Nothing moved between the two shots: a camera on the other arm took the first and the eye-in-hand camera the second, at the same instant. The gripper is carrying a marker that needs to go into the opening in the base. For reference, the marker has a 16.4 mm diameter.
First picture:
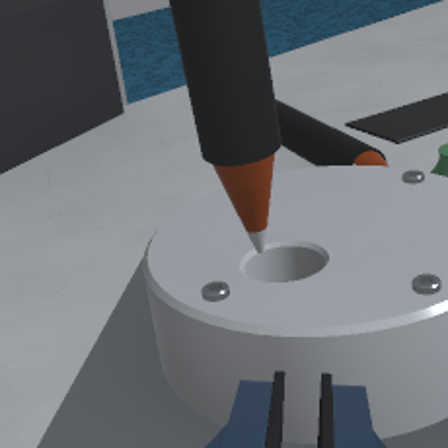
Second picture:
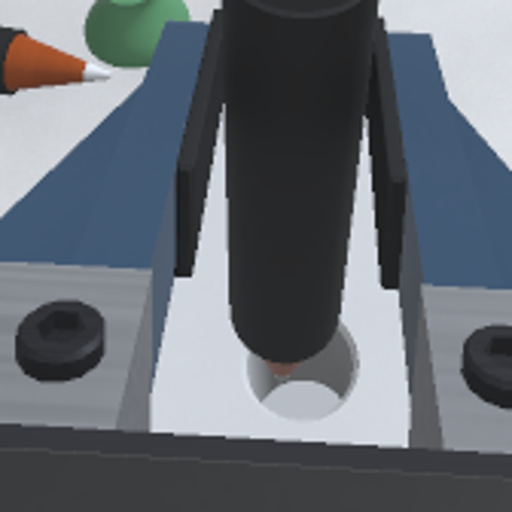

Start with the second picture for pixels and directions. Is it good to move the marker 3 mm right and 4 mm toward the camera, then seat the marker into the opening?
Not yet. That move goes the wrong way. Tilt the marker's upper end 3 degrees left and 6 degrees away from the camera, pivoting on its leading end. Shift the marker 3 mm right and 4 mm away from the camera. Then slide it straight in.
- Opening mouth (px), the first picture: [284, 260]
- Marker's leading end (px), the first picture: [260, 250]
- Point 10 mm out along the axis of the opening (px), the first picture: [279, 219]
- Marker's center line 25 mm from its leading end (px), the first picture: [241, 147]
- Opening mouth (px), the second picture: [299, 361]
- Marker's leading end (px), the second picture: [281, 376]
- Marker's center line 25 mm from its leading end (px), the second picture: [285, 306]
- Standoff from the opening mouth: 3 mm
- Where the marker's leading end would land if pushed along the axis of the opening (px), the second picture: [282, 385]
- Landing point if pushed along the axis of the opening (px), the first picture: [261, 262]
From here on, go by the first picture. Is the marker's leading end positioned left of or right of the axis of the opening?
Left
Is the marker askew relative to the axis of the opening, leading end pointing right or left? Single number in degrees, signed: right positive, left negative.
+3
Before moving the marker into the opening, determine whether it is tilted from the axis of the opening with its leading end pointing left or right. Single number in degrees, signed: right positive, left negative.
+3
